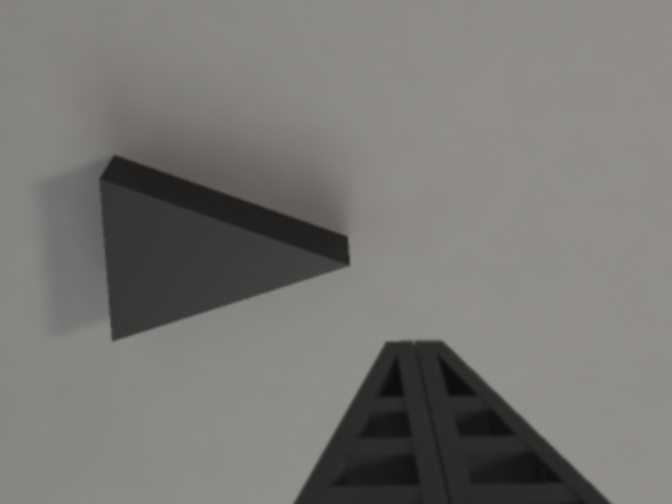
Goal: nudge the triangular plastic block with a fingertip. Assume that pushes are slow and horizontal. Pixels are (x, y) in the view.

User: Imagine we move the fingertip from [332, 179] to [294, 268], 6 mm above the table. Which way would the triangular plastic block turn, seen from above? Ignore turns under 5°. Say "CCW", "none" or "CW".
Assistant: CW
